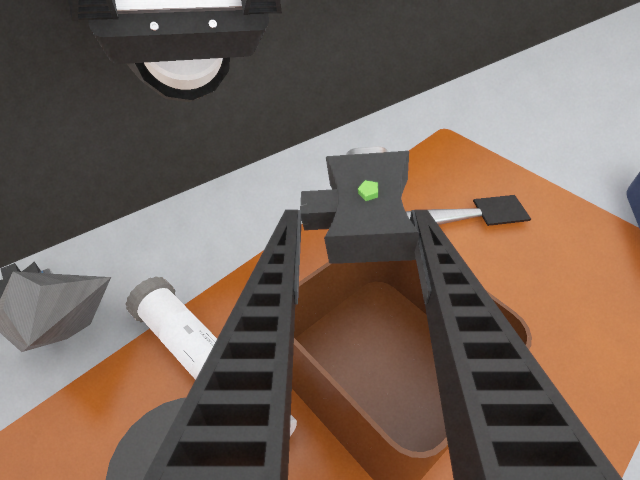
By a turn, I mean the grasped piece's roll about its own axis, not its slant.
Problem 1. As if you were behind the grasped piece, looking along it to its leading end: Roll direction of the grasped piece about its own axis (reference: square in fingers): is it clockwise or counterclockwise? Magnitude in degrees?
counterclockwise, 7 degrees
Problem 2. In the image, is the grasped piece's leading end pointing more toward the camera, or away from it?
away
